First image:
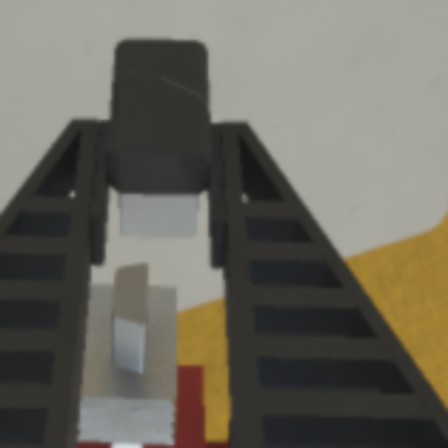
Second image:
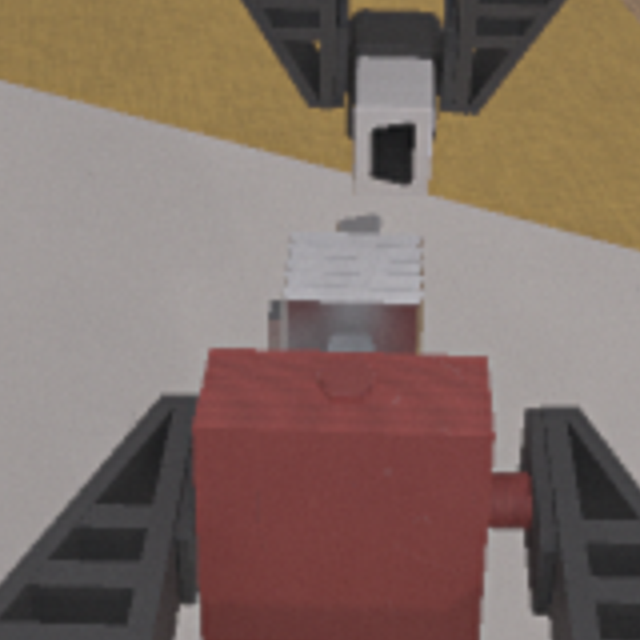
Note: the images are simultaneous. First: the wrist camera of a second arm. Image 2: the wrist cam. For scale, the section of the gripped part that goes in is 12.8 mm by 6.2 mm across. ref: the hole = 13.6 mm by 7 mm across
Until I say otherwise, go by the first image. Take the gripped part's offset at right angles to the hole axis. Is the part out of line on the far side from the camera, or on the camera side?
On the camera side, 4 mm.

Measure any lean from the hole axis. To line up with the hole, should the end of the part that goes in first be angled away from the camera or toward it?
toward

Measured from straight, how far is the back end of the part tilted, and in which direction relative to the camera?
12°, toward the camera

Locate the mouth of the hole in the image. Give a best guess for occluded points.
(158, 185)

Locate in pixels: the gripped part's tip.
(130, 291)

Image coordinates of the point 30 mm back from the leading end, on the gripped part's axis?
(129, 414)

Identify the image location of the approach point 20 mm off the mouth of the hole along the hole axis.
(157, 255)

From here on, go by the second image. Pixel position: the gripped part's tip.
(357, 250)

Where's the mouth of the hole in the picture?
(392, 154)

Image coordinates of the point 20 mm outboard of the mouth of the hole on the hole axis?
(390, 255)

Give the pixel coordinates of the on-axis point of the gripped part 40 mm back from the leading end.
(344, 488)

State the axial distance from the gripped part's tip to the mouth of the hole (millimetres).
23 mm

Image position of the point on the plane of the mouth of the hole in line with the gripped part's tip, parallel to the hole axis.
(363, 131)

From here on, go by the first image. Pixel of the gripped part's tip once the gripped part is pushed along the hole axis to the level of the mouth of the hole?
(129, 210)
